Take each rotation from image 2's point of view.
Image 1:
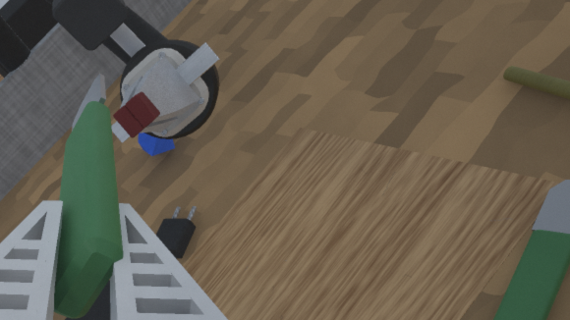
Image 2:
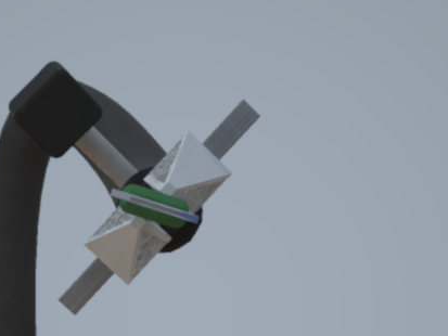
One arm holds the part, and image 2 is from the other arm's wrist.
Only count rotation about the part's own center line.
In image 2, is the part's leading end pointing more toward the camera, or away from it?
toward
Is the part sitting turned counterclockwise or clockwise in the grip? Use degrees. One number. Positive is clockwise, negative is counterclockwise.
-26
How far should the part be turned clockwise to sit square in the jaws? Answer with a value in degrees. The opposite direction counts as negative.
+26
